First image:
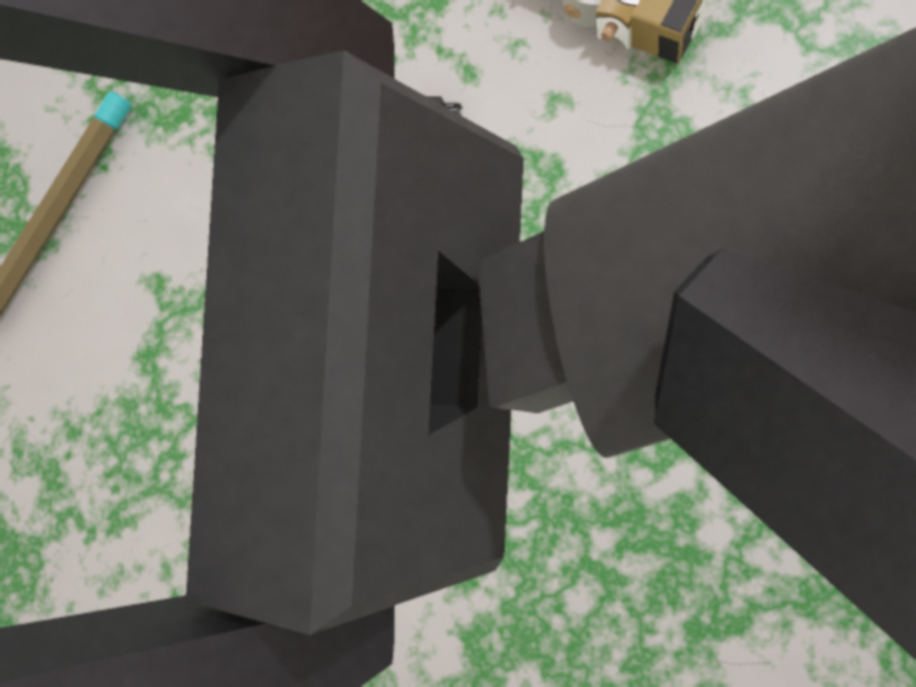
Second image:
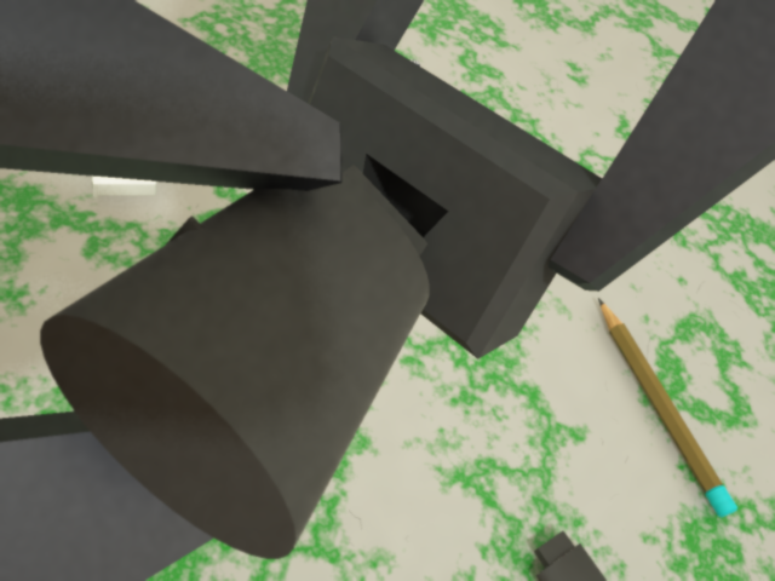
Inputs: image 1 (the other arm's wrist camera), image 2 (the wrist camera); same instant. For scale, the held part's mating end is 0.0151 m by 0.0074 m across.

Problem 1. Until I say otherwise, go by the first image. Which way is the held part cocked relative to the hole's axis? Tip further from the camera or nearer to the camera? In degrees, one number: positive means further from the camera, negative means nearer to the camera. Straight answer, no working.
-2
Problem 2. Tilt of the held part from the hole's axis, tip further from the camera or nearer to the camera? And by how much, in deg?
2 deg nearer
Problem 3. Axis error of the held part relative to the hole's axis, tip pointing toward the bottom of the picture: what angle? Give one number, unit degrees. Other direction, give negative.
+21
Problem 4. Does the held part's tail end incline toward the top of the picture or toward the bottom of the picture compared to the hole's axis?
Up
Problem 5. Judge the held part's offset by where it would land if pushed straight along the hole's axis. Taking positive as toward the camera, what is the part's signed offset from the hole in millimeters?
-2.0 mm
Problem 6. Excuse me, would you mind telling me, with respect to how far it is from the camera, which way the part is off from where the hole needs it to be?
Too far from the camera
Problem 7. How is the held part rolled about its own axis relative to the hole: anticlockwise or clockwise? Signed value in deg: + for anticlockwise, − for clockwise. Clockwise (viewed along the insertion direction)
-21
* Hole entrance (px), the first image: (457, 345)
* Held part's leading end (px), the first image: (504, 348)
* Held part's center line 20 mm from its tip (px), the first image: (720, 263)
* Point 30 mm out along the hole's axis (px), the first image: (816, 355)
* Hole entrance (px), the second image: (395, 205)
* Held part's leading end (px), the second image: (374, 219)
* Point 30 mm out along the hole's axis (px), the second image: (245, 230)
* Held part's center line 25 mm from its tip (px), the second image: (310, 289)
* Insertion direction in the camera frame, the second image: [0.56, -0.19, 0.80]
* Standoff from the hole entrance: 3.7 mm
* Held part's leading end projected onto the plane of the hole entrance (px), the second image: (389, 216)
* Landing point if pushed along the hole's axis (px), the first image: (469, 347)
